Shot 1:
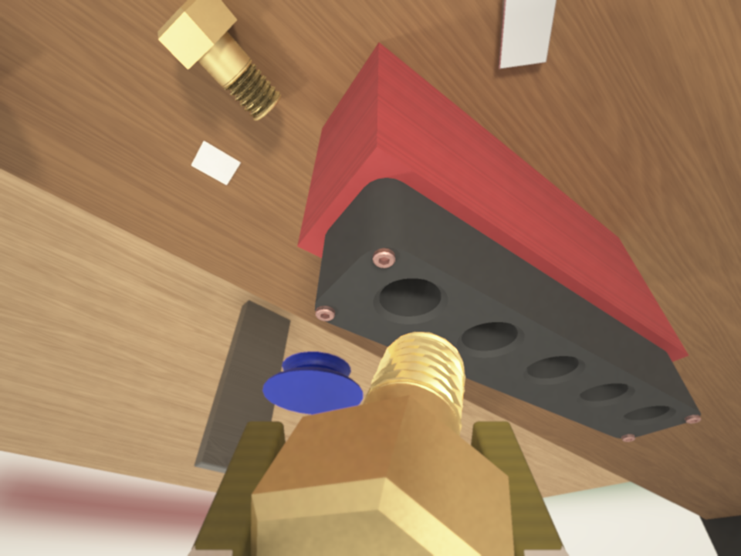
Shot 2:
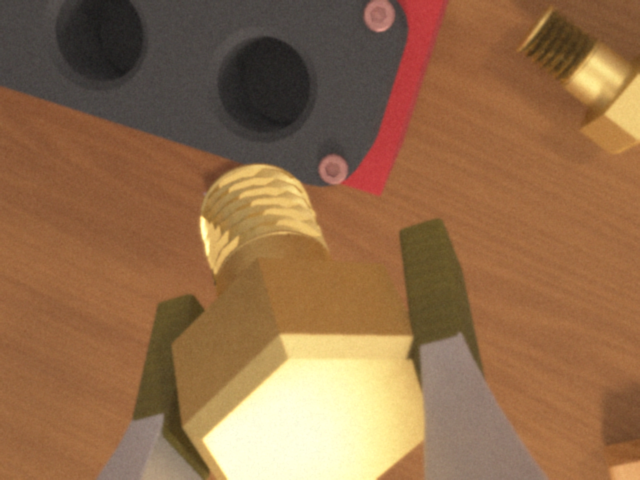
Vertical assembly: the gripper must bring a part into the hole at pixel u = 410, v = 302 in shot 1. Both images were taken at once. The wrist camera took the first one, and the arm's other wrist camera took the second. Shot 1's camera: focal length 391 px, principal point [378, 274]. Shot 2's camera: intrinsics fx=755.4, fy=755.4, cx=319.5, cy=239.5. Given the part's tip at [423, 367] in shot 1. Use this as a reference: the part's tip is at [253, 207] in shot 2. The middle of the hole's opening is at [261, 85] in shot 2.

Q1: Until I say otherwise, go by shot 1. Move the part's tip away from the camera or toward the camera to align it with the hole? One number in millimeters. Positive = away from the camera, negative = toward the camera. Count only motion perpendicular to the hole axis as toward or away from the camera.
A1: 20.3
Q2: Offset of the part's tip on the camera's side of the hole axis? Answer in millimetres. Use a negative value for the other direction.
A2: 20.3
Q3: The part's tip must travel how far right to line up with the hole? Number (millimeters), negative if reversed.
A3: -2.5
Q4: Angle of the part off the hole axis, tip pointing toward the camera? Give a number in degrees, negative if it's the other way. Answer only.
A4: -30
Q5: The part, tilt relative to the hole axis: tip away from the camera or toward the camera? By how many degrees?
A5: 30° away
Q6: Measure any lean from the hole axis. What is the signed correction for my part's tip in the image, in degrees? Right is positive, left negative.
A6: -11°
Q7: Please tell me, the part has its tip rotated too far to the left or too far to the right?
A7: Too far to the right.
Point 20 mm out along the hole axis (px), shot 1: [413, 354]
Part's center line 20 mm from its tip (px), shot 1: [409, 422]
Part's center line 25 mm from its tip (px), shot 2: [280, 296]
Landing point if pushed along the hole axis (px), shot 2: [292, 172]
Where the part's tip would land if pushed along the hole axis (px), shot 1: [415, 261]
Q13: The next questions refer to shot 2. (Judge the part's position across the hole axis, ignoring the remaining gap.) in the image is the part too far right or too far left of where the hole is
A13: too far right
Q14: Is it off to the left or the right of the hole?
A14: right
